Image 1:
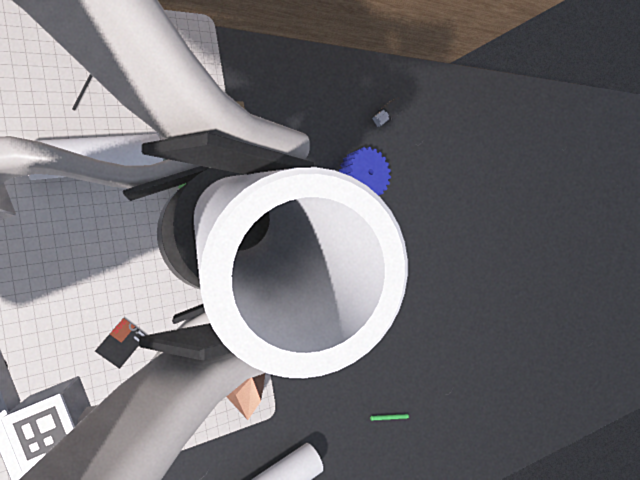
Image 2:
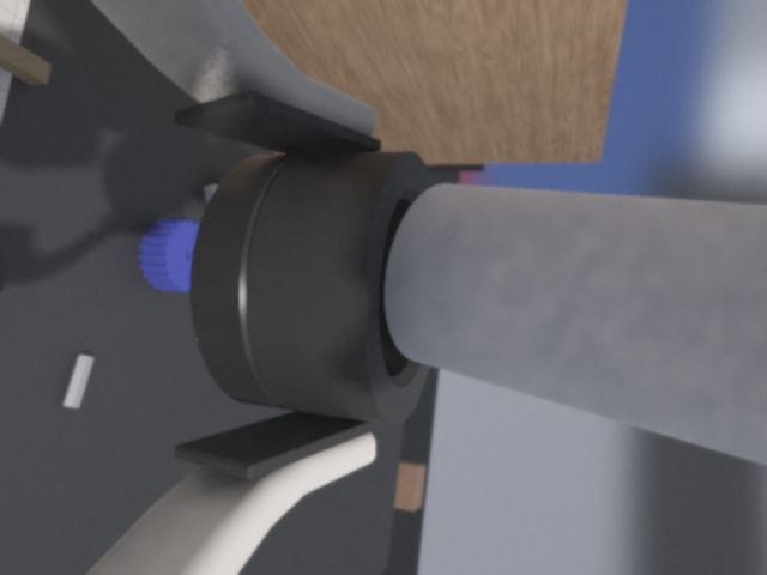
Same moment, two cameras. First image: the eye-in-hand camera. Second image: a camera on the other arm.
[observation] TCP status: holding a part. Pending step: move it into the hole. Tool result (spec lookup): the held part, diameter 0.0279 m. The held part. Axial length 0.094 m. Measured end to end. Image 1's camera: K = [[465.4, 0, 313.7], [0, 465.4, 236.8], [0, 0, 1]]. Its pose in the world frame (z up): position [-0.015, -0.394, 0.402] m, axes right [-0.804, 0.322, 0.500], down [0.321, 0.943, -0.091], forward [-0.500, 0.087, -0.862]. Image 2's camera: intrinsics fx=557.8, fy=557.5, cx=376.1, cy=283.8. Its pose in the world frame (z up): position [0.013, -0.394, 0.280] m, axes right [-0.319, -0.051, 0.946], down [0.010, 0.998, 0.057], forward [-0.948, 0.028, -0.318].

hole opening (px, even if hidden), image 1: [238, 227]
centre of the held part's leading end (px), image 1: [238, 219]
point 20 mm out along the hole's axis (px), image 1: [262, 219]
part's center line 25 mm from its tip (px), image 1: [247, 226]
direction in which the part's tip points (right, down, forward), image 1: [-0.26, -0.11, 0.96]
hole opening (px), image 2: [411, 288]
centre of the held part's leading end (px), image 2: [438, 274]
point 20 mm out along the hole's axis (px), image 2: [540, 296]
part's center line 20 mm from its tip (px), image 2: [565, 297]
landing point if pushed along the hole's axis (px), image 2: [410, 273]
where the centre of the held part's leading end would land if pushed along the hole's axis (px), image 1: [233, 221]

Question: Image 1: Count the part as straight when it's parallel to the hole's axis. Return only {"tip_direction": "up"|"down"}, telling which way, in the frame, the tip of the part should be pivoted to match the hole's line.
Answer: {"tip_direction": "down"}

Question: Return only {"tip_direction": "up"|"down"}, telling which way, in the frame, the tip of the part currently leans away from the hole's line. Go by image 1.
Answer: {"tip_direction": "up"}

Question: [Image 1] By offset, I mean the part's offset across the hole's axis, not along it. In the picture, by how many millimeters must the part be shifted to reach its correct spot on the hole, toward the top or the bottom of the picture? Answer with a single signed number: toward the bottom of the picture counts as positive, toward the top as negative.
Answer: +2.5 mm

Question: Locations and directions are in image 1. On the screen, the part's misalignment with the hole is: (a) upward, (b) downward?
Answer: (a) upward

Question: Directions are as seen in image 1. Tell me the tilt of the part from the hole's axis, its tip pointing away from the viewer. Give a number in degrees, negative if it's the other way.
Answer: 18

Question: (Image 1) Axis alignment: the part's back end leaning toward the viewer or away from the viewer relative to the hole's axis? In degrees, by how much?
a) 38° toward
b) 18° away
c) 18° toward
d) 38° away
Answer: c

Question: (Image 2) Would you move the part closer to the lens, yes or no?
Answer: No
